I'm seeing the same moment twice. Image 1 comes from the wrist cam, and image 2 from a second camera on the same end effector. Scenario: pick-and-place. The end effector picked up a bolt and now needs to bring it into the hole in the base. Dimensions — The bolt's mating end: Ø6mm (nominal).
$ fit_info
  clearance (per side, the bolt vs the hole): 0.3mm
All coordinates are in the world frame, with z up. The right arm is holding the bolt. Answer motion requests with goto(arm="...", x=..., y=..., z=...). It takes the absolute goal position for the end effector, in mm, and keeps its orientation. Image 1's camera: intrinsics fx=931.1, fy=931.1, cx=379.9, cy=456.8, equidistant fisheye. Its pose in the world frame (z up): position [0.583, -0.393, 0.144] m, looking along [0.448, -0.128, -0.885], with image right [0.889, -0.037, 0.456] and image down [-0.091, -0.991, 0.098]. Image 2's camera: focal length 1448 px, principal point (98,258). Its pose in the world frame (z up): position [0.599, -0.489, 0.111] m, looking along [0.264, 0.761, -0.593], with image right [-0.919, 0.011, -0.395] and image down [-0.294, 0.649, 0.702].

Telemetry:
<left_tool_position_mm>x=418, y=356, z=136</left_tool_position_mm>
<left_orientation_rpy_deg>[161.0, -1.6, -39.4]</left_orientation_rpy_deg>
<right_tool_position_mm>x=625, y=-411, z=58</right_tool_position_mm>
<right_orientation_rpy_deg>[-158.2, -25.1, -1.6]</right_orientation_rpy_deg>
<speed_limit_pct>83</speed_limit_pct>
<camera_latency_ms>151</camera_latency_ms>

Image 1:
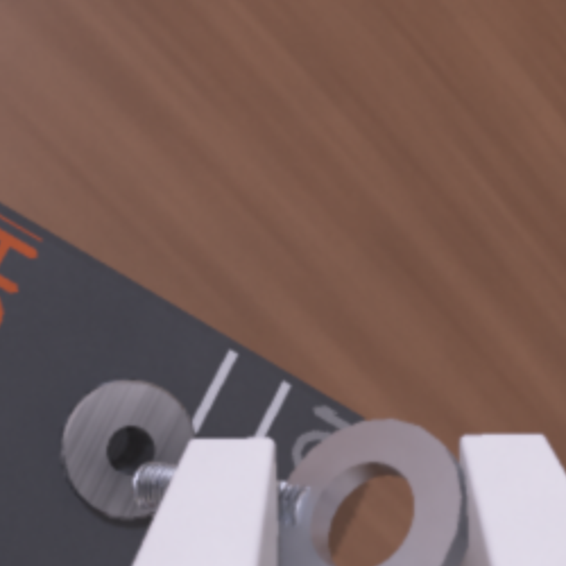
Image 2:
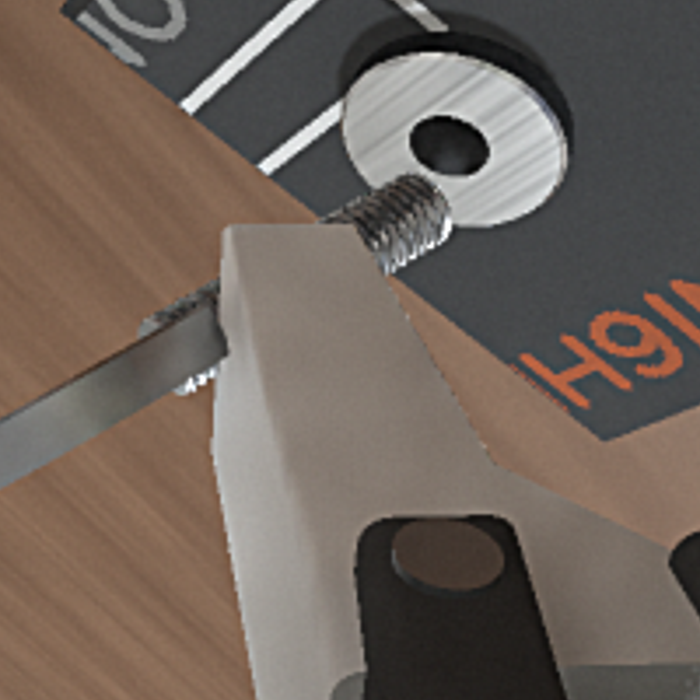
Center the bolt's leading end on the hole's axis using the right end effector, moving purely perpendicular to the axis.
goto(arm="right", x=625, y=-408, z=58)
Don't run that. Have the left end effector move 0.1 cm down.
goto(arm="left", x=418, y=356, z=135)
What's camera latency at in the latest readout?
151 ms
